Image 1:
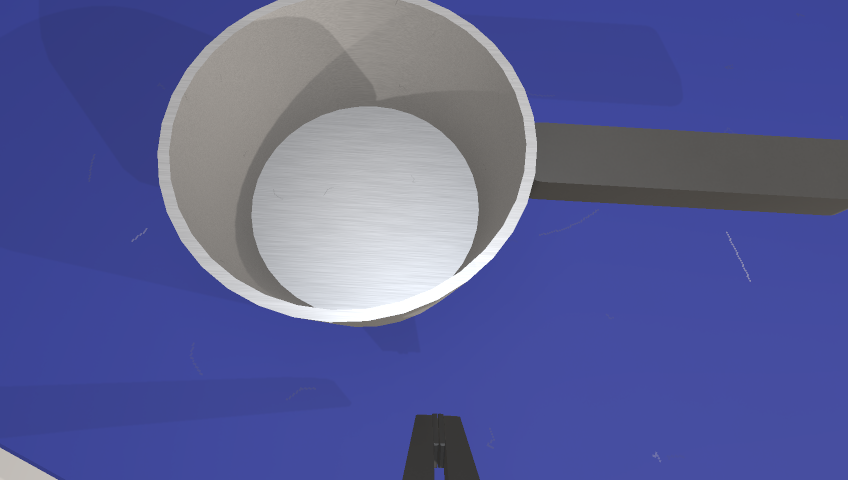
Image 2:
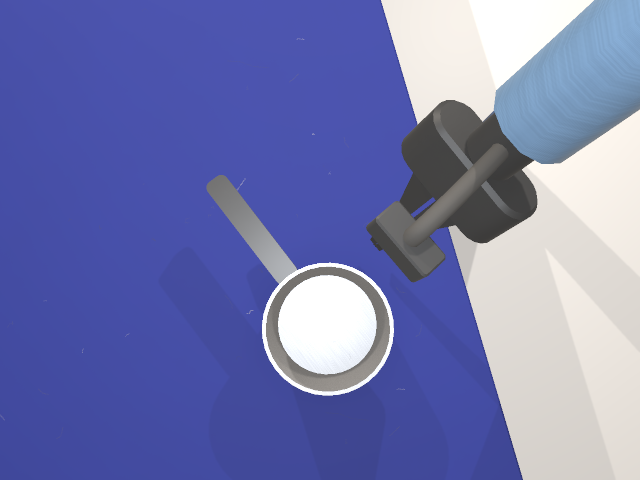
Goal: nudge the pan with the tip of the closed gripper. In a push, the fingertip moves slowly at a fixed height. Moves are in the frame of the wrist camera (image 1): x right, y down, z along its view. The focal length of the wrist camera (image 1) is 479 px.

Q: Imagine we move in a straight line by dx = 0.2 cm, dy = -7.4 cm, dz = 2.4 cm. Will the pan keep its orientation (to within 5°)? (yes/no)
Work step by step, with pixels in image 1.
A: The push goes from (437, 424) to (440, 212).
In image 1, it goes mostly up.
The center of mass is at (381, 184). Projected to the push's height, it's at (382, 188).
The push's line passes right of the center of mass.
Pushing up, right of the center of mass, turns it counterclockwise.
Answer: no

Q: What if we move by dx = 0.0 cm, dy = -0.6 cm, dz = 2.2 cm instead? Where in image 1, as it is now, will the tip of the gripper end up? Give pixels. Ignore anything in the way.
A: (435, 386)

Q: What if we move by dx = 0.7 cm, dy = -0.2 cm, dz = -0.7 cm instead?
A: (459, 427)
